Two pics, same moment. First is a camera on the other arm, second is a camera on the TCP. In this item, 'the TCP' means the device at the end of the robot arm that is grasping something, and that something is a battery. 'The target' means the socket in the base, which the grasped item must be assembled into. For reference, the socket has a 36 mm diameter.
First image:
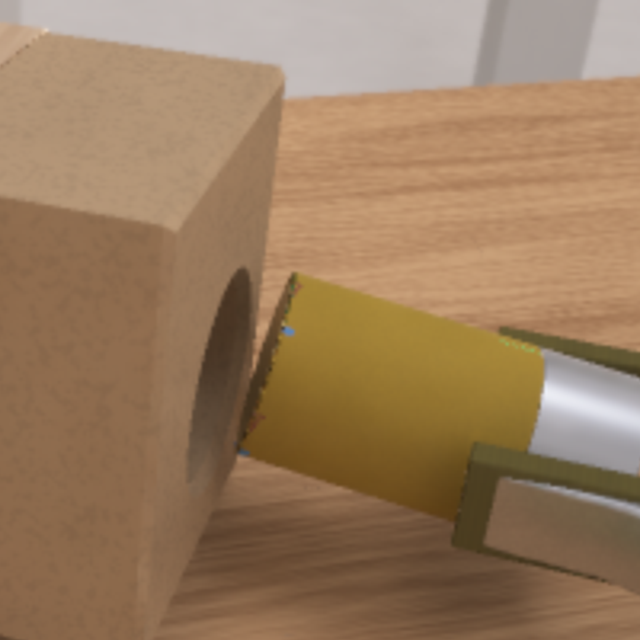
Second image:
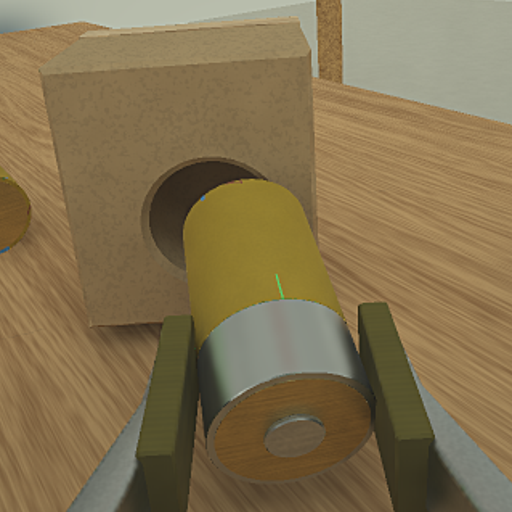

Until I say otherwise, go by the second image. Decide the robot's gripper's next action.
Tilt the battery's tail end 9.6° left and 10.4° to the near side, pivoting on its tip. Move the battery 8.6 mm left and 1.7 mm to the far side. Then push it straight in.
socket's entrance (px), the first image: [220, 382]
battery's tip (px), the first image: [263, 362]
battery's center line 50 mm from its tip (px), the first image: [543, 450]
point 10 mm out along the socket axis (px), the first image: [278, 395]
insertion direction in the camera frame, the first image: [-0.94, -0.21, 0.28]
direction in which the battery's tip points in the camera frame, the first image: [-0.95, -0.30, 0.06]
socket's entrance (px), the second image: [213, 224]
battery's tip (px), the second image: [244, 229]
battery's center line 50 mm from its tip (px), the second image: [282, 384]
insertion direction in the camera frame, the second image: [-0.01, -0.36, 0.93]
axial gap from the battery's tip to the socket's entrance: 5.2 mm
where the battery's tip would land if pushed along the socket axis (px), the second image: [245, 221]
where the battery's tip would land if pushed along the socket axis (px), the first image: [233, 356]
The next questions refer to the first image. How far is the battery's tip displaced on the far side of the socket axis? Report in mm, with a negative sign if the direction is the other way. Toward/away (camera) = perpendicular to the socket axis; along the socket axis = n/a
+7.3
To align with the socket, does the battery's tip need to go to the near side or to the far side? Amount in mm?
near side, 7.3 mm
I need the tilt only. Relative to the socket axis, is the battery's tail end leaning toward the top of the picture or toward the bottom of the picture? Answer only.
down
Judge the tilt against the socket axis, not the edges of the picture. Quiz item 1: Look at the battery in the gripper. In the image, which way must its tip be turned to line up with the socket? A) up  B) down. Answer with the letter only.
B
